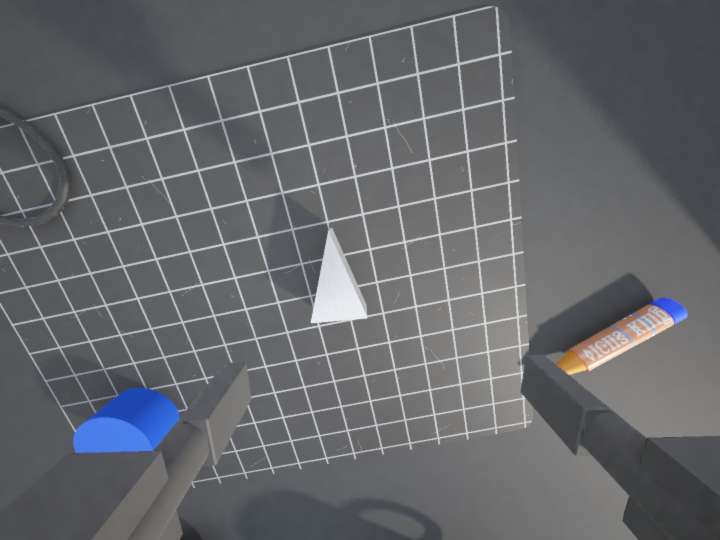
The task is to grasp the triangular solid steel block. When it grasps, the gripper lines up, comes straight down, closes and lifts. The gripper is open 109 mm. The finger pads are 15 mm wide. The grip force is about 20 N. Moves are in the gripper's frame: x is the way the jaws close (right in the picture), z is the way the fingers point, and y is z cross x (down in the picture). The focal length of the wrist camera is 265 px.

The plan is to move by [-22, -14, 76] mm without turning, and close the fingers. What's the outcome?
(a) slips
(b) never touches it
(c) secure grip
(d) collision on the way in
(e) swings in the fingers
c

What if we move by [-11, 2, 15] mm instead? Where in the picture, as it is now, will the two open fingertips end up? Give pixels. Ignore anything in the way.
[239, 363] and [478, 357]

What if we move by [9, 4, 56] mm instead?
[302, 325] and [481, 321]

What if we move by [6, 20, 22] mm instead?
[283, 385] and [501, 380]

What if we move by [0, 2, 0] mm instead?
[250, 385] and [521, 378]

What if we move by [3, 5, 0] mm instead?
[258, 390] and [528, 383]

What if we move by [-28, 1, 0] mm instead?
[178, 385] and [451, 378]

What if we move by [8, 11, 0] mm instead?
[272, 404] and [537, 397]

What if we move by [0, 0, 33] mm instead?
[274, 339] and [483, 333]
